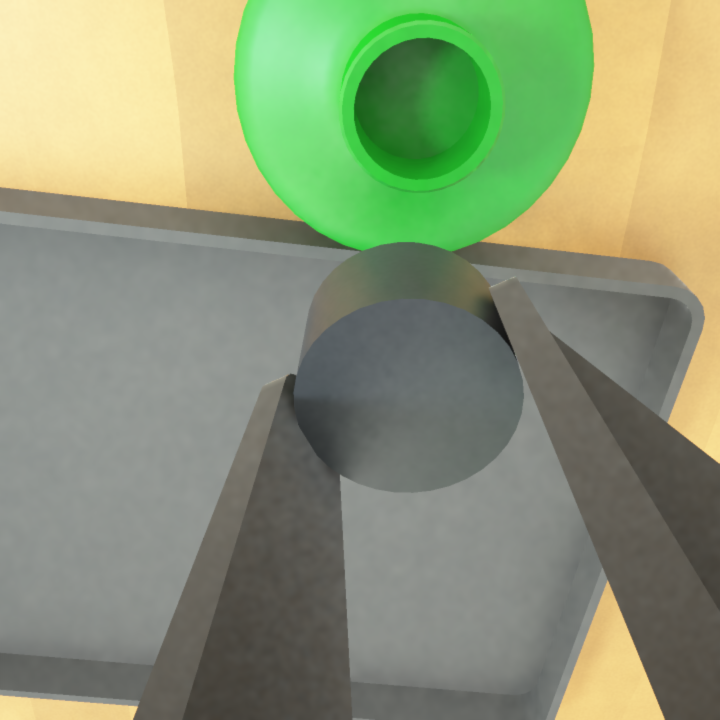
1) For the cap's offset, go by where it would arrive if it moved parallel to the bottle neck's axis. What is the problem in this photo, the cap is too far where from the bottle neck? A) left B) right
A
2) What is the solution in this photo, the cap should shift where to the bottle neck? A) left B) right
B
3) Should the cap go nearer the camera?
Yes
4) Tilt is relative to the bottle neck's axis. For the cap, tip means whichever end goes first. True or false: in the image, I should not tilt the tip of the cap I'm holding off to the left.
False
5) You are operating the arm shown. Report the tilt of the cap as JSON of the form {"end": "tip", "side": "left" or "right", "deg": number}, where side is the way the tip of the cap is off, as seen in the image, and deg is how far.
{"end": "tip", "side": "right", "deg": 2}
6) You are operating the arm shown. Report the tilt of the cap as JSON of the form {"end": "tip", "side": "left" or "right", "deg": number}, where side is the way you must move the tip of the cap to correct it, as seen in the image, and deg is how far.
{"end": "tip", "side": "left", "deg": 2}
